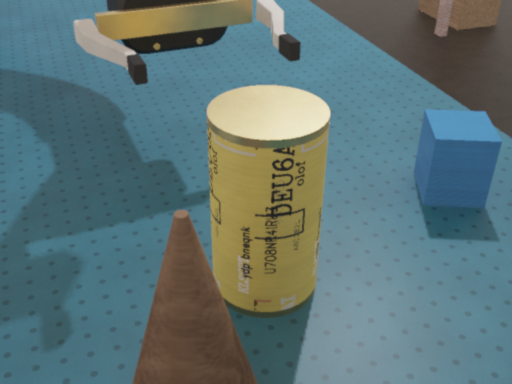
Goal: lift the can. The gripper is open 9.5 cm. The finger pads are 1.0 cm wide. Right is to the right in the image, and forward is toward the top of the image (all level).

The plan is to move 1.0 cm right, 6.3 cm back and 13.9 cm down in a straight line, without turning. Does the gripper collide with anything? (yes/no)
yes
